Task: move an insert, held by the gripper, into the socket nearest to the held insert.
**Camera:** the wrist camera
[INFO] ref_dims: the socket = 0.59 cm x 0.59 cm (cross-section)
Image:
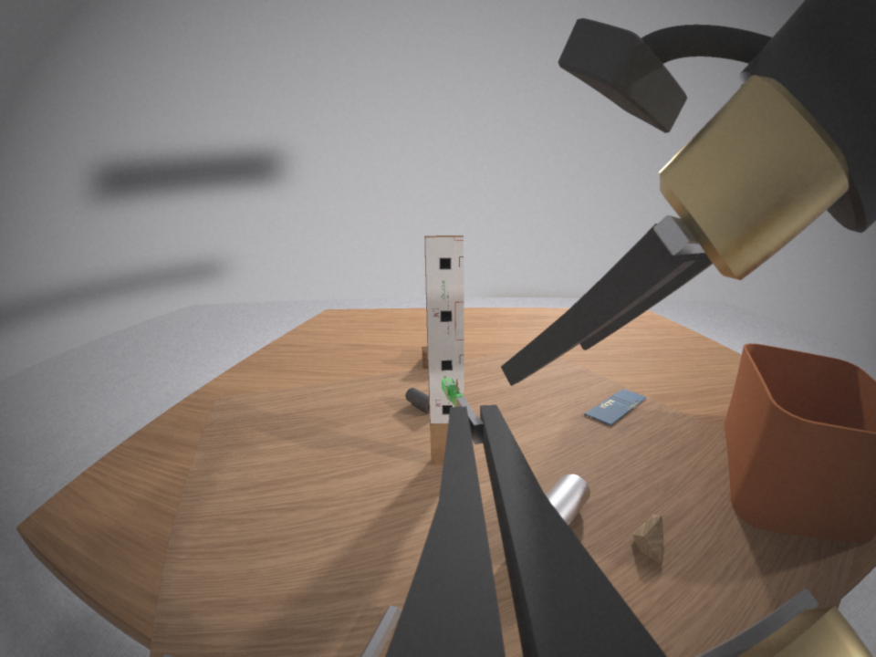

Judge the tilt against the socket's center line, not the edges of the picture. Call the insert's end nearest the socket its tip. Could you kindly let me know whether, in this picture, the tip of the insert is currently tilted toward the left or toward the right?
The tip is tilted toward the left.

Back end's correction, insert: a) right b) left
b

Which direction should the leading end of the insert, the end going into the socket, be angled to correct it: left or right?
right

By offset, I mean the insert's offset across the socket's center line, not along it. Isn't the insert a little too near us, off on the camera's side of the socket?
Yes

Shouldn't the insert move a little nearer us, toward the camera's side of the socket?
No

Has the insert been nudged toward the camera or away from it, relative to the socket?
Toward it

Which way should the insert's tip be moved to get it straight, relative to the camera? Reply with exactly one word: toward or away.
toward

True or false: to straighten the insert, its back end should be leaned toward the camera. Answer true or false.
false
